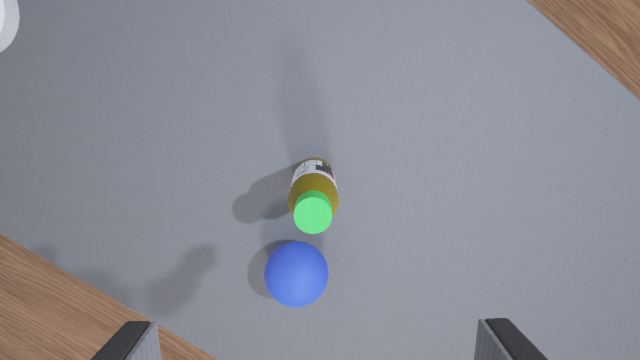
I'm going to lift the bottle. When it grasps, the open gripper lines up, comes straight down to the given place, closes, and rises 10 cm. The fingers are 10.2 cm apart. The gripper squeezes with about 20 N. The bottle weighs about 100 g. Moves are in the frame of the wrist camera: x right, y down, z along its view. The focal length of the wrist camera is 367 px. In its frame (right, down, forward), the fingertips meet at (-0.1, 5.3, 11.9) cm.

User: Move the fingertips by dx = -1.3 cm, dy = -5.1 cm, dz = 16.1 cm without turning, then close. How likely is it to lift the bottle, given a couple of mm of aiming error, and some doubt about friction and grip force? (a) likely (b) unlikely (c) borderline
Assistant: b

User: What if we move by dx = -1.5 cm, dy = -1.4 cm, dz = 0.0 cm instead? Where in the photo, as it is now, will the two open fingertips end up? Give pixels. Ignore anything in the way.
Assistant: (114, 301) and (429, 299)

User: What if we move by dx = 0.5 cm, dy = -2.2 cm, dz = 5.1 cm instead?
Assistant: (219, 246) and (439, 245)

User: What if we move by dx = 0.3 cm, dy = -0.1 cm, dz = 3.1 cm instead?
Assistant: (200, 306) and (449, 304)

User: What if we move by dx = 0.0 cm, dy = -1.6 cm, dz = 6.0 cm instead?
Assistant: (214, 254) and (423, 253)

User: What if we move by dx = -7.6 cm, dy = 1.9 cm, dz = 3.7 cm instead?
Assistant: (19, 350) and (260, 348)

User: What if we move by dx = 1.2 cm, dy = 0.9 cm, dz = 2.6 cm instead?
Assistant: (218, 337) and (476, 335)

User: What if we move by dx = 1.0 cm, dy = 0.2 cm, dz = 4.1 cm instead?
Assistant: (224, 305) and (458, 304)
